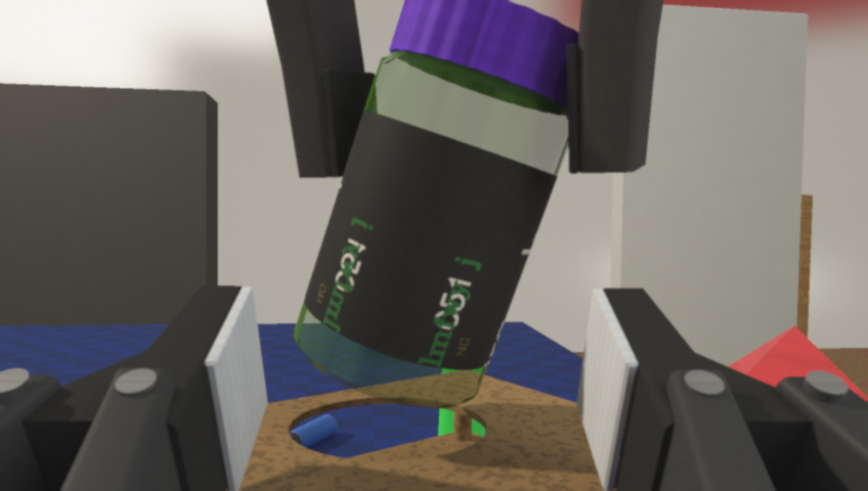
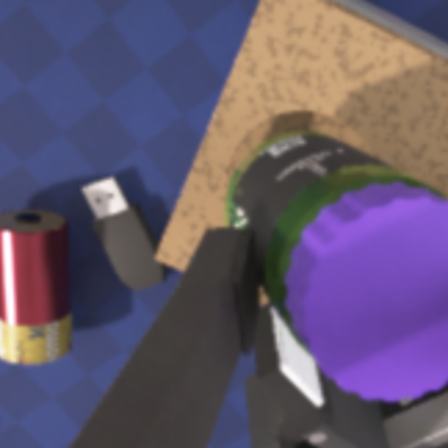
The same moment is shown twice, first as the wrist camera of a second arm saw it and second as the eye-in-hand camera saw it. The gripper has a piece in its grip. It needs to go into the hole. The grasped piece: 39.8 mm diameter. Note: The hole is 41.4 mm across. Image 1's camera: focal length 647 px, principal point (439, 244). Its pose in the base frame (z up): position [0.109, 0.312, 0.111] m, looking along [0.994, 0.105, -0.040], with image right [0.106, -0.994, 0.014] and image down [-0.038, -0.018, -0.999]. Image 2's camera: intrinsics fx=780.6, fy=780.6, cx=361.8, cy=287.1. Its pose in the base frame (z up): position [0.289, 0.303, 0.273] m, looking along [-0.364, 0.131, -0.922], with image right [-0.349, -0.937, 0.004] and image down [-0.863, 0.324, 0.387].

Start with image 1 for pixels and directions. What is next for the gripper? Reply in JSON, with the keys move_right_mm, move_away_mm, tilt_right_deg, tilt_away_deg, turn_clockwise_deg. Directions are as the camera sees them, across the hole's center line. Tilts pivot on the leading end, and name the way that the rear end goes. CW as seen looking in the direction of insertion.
{"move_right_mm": 0.9, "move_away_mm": 1.5, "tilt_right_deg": -18, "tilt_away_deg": 8, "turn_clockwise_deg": 0}
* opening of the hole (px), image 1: (389, 424)
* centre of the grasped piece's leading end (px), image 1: (385, 365)
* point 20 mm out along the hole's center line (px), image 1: (390, 329)
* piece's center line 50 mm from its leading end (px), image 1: (464, 134)
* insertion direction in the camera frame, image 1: [-0.01, 1.00, 0.04]
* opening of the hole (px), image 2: (303, 187)
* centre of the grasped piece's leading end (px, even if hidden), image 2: (300, 207)
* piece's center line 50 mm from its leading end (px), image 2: (365, 265)
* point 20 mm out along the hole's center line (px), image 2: (298, 209)
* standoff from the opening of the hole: 12.8 mm
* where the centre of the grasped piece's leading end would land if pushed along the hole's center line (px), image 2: (303, 193)
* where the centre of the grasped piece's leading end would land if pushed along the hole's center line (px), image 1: (384, 426)
